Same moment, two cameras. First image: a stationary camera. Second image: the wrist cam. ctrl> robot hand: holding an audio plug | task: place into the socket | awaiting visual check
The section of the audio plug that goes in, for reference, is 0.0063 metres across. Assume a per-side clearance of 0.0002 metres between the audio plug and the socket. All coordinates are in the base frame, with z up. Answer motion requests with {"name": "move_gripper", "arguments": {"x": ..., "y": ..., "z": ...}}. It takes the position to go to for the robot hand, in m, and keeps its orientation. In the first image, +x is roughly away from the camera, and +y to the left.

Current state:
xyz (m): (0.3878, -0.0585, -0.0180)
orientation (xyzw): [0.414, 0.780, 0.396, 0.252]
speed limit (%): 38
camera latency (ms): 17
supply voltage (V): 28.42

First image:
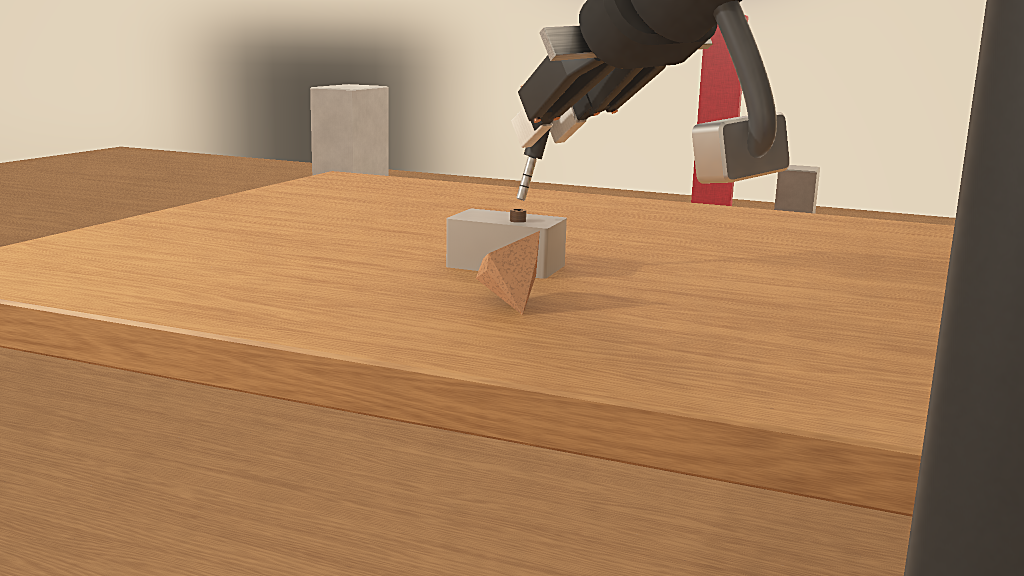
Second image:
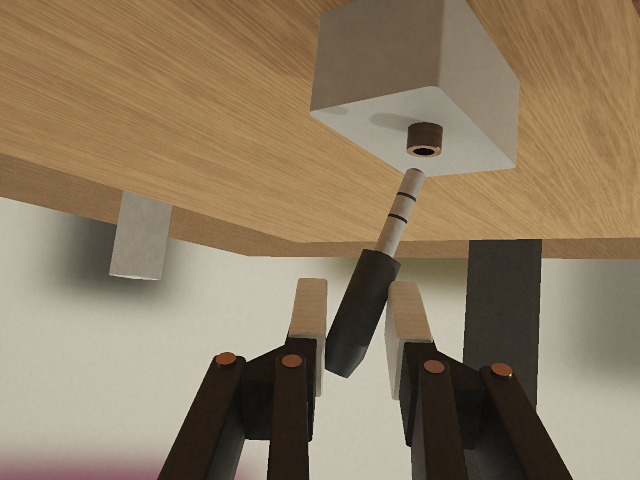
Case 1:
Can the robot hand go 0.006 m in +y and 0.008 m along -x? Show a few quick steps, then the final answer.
Now at (0.3878, -0.0585, -0.0180)
Move by (-0.0080, 0.0060, 0.0000)
x: 0.3878 - 0.0080 = 0.3798
y: -0.0585 + 0.0060 = -0.0525
z: -0.0180 + 0.0000 = -0.0180
So: {"name": "move_gripper", "arguments": {"x": 0.3798, "y": -0.0525, "z": -0.0180}}
